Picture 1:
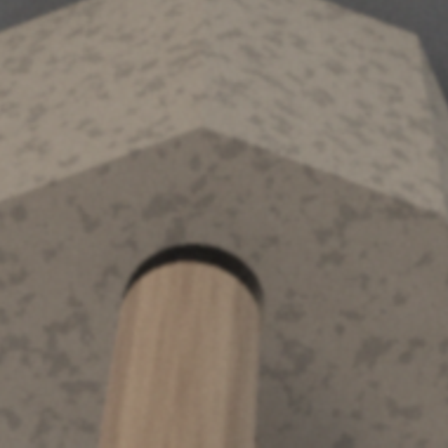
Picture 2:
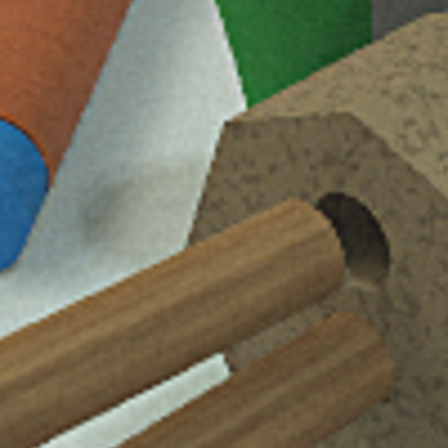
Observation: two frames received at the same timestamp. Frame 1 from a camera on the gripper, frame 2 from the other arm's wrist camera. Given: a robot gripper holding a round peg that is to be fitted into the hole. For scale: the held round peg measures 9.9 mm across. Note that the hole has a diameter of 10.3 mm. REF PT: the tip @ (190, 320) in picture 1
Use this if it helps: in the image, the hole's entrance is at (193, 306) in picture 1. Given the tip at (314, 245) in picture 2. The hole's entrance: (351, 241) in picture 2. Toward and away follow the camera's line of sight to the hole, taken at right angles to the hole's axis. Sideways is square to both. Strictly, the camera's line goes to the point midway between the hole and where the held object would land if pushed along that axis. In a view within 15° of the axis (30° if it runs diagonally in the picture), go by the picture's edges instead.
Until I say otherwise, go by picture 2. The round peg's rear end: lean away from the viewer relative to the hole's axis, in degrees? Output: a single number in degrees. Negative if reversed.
1
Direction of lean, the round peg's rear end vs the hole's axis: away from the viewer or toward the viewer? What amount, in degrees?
Away, 1 degree
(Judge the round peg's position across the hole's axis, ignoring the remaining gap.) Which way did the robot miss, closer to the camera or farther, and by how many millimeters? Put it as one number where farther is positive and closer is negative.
-1 mm
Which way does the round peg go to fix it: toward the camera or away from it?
Away from the camera, 1 mm.
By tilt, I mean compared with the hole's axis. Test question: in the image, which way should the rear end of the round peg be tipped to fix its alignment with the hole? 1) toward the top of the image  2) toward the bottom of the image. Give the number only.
2
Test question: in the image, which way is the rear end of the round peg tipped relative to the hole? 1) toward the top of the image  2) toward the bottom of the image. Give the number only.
1
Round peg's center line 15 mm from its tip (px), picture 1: (177, 436)
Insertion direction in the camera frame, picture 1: [0.00, -0.34, 0.94]
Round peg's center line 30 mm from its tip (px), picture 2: (66, 369)
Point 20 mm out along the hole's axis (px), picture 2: (200, 330)
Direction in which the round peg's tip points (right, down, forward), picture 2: [0.68, -0.34, 0.66]
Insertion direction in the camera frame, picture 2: [0.64, -0.38, 0.67]
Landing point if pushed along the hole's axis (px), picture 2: (348, 225)
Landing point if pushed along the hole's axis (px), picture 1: (191, 285)
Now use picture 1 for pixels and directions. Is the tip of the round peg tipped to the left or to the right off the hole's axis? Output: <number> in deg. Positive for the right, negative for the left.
3
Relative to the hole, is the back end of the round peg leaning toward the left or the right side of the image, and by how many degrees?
Toward the left side, 3 degrees
